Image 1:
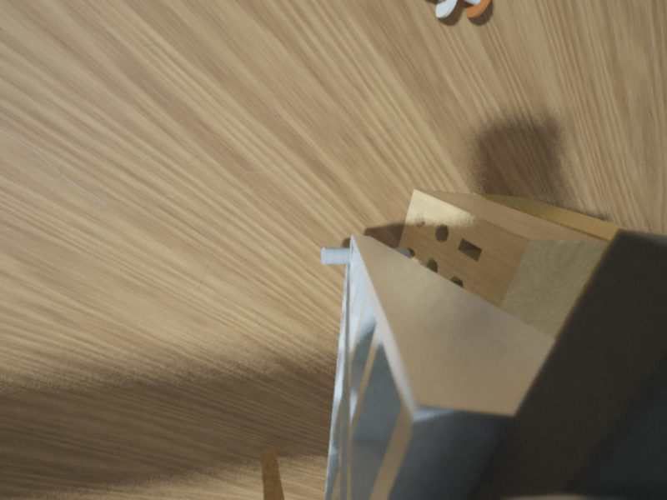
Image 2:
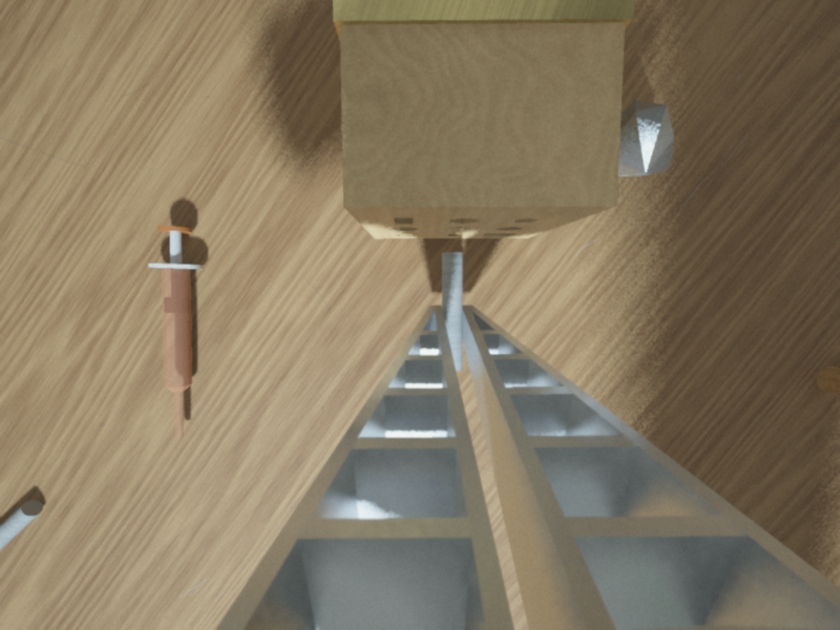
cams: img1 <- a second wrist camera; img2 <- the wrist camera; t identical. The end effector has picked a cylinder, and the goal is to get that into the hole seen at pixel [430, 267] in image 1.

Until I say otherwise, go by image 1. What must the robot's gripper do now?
Shift the cylinder 6 mm toward the bottom of the picture and 10 mm nearer to the camera. Then push it straight in.
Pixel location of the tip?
(405, 256)
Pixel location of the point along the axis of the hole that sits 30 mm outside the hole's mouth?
(376, 267)
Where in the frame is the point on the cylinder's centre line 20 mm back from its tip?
(370, 255)
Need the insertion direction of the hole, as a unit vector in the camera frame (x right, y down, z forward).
[0.94, 0.02, 0.34]
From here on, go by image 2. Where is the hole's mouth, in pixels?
(457, 229)
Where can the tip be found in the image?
(452, 253)
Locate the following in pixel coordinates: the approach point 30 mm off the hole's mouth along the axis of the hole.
(456, 315)
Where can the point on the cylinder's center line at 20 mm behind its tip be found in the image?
(452, 306)
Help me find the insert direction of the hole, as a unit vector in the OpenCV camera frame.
[0.00, -1.00, -0.08]
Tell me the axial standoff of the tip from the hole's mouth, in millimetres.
7
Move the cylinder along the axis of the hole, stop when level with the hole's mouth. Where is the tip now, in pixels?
(452, 233)
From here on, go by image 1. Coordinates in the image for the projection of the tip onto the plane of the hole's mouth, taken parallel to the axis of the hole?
(418, 256)
